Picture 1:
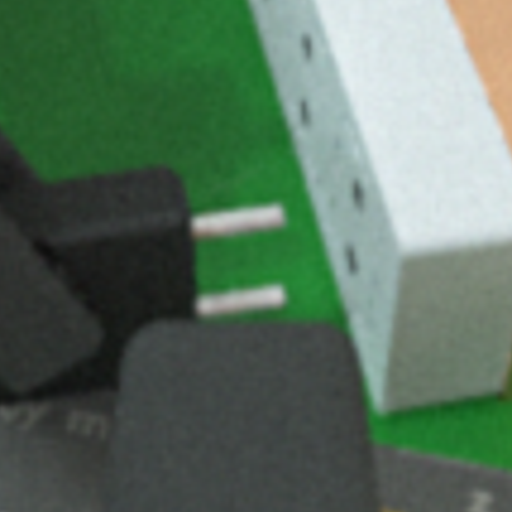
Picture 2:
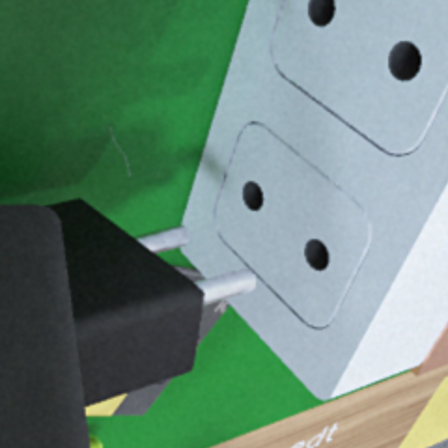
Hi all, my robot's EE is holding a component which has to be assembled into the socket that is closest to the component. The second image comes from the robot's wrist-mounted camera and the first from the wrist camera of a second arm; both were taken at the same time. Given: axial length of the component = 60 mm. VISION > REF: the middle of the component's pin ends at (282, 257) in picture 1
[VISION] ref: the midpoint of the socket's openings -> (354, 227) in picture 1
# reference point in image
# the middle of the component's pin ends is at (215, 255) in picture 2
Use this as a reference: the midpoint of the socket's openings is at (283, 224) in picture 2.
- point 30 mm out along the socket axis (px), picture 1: (199, 252)
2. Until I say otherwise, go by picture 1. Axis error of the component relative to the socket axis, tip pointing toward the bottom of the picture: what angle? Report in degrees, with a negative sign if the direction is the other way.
1
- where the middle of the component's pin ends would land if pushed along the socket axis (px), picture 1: (359, 245)
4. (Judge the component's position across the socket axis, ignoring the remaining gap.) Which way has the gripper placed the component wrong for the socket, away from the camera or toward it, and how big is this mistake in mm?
Toward the camera, 2 mm.
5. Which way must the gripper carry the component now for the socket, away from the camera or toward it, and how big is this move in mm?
Away from the camera, 2 mm.
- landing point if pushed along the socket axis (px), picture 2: (275, 239)
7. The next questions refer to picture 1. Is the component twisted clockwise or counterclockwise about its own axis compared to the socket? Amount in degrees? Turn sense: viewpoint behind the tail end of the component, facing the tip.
counterclockwise, 12 degrees
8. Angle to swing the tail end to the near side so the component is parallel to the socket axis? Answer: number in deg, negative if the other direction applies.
0
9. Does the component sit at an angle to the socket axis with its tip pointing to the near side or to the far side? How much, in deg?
0 degrees
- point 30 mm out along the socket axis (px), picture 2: (155, 258)
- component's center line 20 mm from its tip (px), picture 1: (177, 273)
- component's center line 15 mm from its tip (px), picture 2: (150, 273)
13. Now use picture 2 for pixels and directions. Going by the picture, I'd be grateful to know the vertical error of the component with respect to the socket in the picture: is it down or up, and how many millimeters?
Down, 2 mm
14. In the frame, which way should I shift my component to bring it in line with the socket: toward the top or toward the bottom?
top
